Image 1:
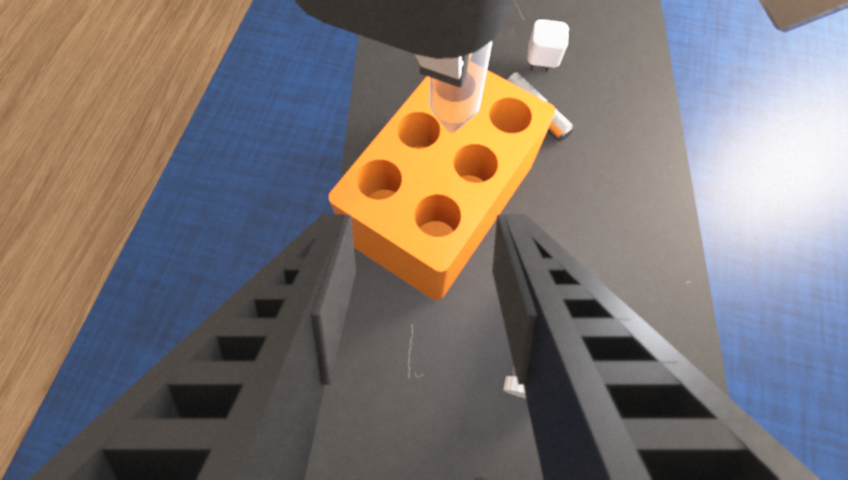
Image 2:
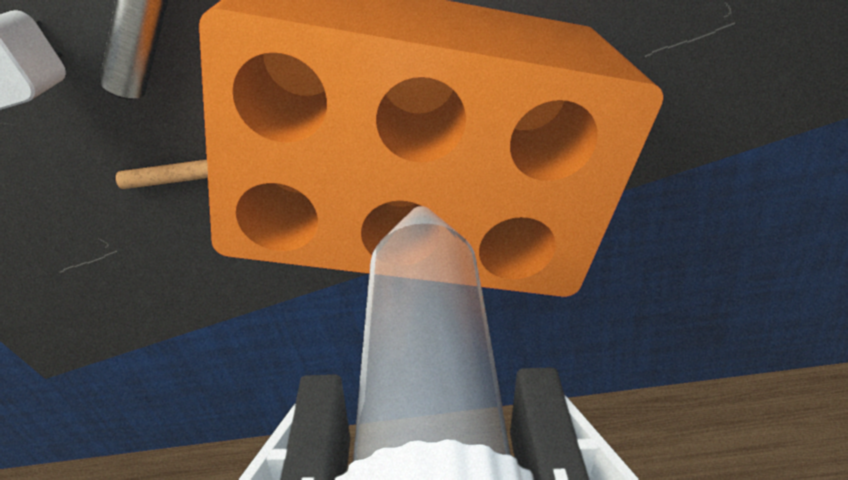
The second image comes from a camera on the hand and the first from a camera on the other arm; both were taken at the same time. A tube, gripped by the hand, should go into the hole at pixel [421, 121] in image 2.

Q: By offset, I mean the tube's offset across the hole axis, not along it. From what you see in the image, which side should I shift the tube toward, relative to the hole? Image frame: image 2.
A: The right
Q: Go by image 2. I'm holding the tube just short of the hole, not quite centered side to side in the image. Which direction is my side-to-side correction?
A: Rightward.
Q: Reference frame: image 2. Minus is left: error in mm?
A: -1.3 mm
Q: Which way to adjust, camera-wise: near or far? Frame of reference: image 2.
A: Near.
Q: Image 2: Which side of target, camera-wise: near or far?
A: Far.
